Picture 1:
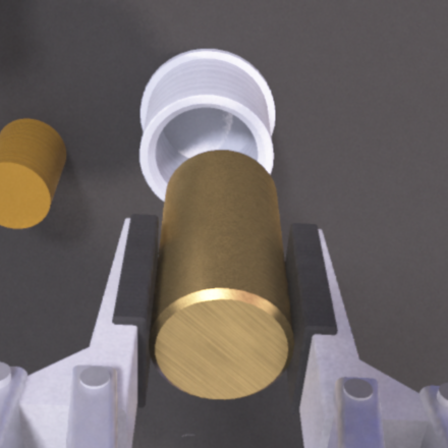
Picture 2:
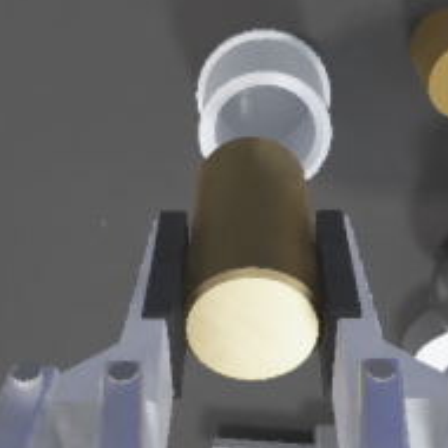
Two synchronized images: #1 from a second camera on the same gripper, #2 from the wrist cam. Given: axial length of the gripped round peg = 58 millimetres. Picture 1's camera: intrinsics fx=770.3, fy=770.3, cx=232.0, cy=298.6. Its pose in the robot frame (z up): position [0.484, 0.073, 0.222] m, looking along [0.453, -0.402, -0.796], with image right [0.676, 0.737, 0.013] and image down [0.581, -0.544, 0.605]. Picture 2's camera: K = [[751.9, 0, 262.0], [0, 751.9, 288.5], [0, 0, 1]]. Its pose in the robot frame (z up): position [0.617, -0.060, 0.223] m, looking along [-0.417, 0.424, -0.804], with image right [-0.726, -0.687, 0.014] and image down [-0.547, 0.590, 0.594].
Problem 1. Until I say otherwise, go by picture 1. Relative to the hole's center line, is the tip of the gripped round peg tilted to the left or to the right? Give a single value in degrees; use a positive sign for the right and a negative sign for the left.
0
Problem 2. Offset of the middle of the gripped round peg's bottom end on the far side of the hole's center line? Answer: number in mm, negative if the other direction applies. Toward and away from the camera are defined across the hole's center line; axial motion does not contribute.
-2
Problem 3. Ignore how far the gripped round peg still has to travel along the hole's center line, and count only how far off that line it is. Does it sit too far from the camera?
No.
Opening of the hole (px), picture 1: [206, 159]
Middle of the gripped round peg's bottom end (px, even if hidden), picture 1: [221, 197]
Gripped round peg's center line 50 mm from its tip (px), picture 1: [221, 324]
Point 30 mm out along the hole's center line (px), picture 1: [205, 216]
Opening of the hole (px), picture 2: [265, 136]
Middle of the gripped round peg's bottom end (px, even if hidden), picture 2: [251, 184]
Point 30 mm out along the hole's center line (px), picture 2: [267, 189]
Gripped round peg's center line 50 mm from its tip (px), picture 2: [252, 305]
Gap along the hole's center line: 24 mm
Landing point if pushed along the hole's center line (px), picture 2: [251, 143]
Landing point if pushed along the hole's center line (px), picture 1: [221, 153]
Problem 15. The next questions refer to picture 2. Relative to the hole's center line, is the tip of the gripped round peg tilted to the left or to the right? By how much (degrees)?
0°
